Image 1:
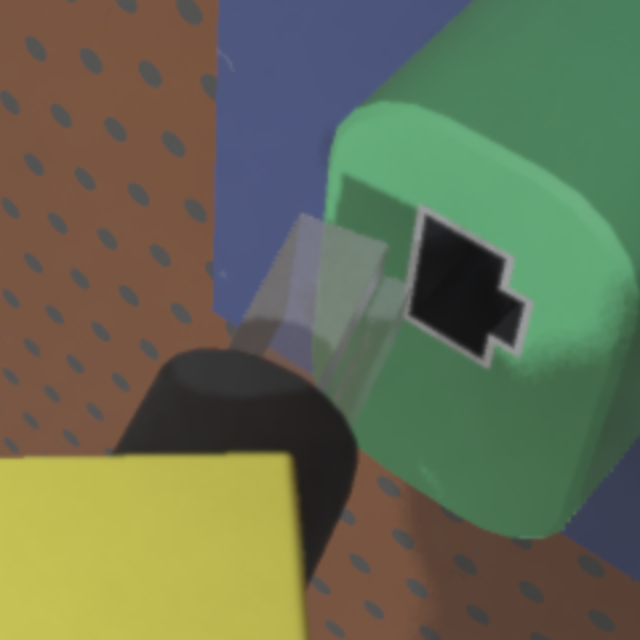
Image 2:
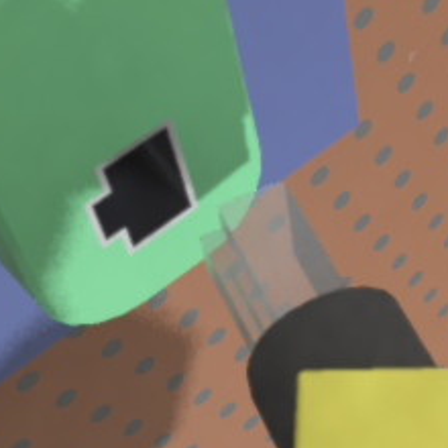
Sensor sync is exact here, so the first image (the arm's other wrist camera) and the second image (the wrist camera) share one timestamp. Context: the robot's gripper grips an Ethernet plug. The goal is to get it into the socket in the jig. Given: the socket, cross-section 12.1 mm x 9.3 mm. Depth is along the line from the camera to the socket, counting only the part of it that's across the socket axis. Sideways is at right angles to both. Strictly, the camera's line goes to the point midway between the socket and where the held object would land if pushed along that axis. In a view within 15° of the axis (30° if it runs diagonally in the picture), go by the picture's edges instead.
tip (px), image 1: (336, 278)
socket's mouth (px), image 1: (455, 288)
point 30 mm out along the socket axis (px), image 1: (205, 551)
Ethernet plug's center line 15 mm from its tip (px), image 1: (257, 431)
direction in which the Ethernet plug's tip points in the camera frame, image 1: [0.42, -0.73, 0.54]
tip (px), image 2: (256, 229)
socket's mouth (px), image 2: (149, 188)
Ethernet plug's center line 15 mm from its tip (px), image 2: (322, 349)
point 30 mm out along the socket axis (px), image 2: (361, 392)
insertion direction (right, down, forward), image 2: [-0.68, -0.60, 0.42]
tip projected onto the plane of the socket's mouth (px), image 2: (205, 182)
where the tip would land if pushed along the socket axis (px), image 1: (399, 215)

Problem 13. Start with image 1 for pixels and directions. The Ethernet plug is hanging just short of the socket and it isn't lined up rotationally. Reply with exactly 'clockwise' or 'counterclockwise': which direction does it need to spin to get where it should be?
counterclockwise

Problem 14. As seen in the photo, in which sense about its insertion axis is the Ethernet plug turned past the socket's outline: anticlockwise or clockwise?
clockwise

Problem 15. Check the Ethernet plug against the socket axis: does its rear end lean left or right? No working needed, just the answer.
right

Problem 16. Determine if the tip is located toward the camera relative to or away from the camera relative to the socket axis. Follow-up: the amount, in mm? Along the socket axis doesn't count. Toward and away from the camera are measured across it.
toward, 1.7 mm

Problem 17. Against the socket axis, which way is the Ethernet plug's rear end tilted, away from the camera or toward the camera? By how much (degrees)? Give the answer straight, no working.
toward, 6 degrees

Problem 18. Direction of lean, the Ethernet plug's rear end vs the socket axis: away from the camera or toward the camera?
toward
